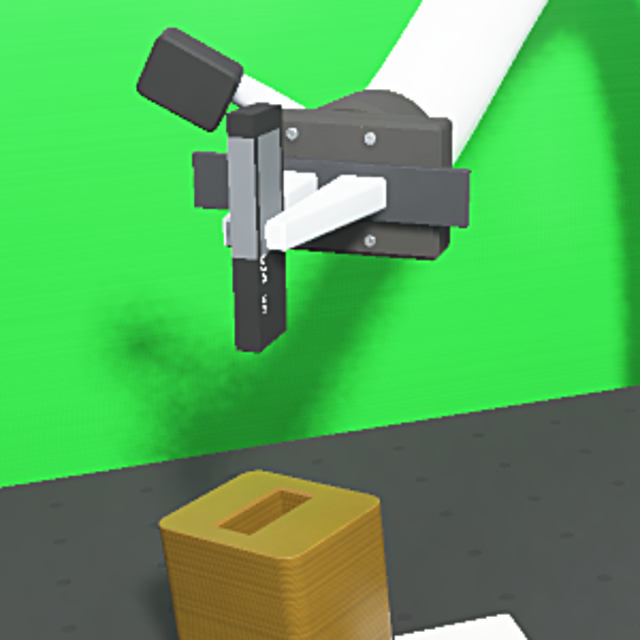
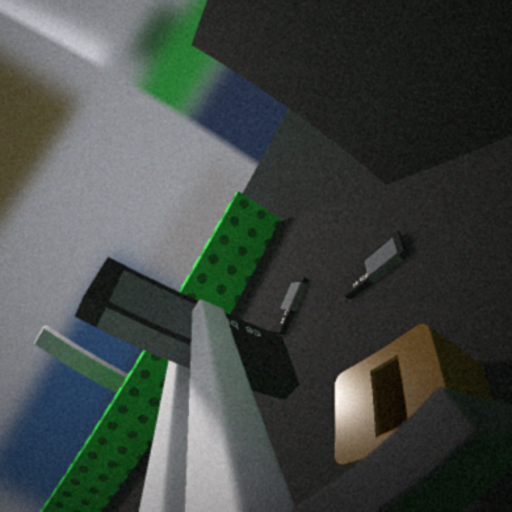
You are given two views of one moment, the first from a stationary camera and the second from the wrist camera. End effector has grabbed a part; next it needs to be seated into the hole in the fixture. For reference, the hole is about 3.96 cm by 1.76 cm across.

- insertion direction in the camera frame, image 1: [0.05, 0.89, 0.45]
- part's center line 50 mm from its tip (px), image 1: [257, 206]
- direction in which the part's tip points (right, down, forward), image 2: [0.88, 0.46, 0.11]
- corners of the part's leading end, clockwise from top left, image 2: [282, 336], [300, 384], [285, 400], [270, 351]
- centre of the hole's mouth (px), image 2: [388, 395]
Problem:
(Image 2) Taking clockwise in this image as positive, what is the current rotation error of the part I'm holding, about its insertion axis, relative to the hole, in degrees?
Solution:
-21°
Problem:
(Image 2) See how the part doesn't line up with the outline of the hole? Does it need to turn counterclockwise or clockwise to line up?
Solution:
clockwise
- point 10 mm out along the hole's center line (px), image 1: [262, 486]
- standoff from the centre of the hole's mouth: 69.3 mm
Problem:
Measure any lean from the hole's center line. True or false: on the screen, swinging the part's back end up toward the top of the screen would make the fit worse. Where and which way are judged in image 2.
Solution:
False
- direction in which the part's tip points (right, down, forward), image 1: [-0.03, 0.90, 0.42]
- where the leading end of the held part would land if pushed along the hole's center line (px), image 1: [282, 506]
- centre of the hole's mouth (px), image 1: [265, 509]
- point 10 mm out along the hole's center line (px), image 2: [377, 390]
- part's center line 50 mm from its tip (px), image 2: [175, 324]
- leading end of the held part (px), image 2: [284, 366]
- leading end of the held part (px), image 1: [262, 340]
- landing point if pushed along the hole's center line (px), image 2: [381, 407]
